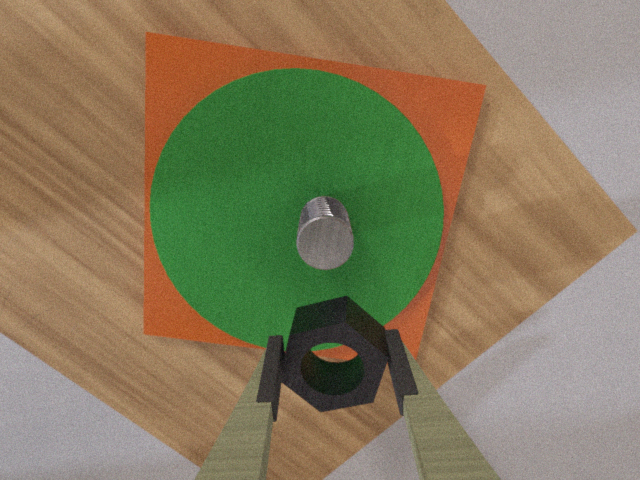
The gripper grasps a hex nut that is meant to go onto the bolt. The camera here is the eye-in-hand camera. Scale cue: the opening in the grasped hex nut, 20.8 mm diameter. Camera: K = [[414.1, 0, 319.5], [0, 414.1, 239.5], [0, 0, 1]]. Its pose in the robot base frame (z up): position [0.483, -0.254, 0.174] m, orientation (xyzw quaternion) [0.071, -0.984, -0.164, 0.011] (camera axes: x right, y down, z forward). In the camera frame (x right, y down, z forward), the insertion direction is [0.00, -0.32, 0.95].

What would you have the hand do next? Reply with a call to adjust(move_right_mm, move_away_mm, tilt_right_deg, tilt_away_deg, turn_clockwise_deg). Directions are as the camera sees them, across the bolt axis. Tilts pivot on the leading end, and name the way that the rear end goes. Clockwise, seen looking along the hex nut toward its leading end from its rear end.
adjust(-1.8, -35.5, 5, -3, 0)

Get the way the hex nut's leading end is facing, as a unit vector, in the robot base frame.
[-0.08, -0.06, -0.99]

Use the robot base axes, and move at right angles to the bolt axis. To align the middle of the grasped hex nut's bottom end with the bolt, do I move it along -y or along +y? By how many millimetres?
34 mm -y

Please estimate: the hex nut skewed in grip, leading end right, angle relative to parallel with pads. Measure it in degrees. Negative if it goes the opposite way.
5

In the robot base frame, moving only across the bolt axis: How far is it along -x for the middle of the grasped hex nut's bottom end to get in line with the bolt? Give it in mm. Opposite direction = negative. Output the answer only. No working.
-9

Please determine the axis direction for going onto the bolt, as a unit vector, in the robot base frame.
[0.00, 0.00, -1.00]

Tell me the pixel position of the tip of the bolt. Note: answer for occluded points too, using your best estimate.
(325, 244)

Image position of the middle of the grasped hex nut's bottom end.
(335, 338)

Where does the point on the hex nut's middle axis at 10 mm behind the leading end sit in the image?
(333, 356)

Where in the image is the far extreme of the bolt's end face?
(326, 268)

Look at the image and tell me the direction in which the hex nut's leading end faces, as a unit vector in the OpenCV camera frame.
[0.09, -0.37, 0.92]

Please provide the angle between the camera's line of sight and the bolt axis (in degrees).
19

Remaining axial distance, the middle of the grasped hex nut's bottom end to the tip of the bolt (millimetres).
2 mm

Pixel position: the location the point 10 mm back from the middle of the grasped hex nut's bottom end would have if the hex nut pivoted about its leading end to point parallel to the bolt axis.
(336, 354)

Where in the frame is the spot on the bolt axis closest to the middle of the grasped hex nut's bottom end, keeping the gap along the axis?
(325, 246)

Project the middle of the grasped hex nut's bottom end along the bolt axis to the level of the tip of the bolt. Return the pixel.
(335, 335)

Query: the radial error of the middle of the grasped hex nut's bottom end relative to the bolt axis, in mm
36
